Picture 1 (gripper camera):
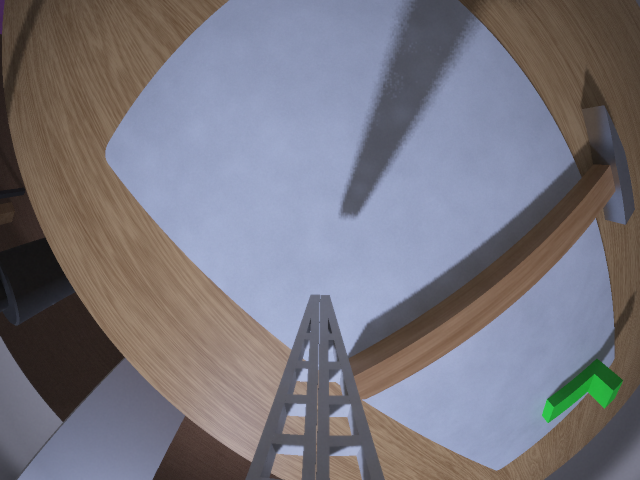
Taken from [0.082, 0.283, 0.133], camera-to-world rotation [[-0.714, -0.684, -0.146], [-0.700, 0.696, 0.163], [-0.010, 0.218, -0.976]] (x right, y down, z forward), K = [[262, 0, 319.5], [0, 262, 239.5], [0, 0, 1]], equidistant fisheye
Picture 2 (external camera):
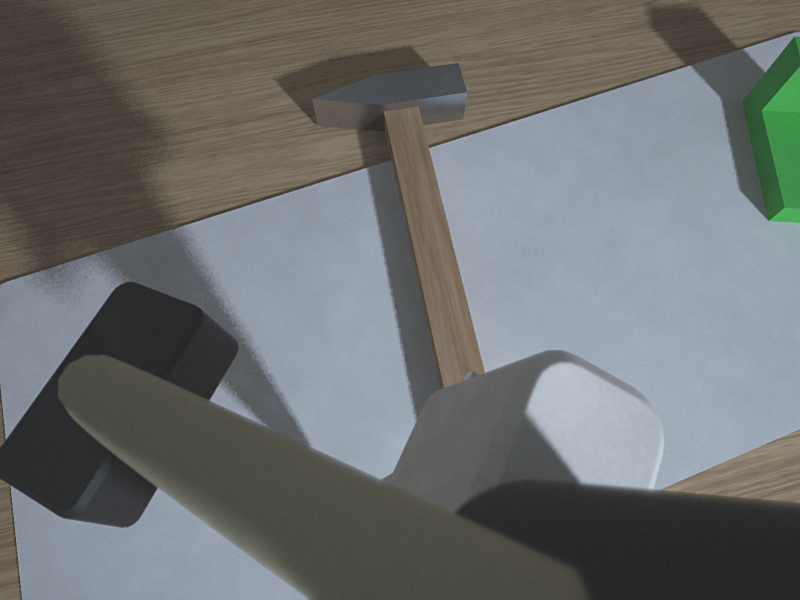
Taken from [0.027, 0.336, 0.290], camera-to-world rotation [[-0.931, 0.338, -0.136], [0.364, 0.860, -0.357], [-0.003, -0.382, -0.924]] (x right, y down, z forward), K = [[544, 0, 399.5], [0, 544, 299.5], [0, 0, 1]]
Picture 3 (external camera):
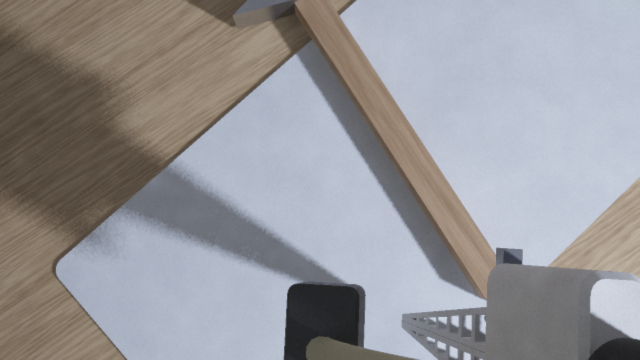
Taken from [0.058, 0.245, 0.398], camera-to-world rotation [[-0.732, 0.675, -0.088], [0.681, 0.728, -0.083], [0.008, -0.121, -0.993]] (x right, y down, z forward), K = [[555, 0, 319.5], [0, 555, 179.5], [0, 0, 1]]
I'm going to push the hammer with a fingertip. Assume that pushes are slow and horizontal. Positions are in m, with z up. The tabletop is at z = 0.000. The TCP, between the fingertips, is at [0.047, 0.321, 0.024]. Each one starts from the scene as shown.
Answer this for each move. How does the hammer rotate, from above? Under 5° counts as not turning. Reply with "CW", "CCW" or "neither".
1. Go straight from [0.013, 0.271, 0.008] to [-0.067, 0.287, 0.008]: CCW
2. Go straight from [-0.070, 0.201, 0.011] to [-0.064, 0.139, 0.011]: CW
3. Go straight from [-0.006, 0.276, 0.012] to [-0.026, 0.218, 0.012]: neither
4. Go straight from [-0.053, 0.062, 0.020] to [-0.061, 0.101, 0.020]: neither
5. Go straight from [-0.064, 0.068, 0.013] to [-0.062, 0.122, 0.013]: neither
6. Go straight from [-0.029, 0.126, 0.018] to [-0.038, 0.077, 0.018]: CW
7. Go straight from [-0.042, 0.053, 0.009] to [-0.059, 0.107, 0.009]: neither
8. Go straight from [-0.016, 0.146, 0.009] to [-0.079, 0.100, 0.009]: neither
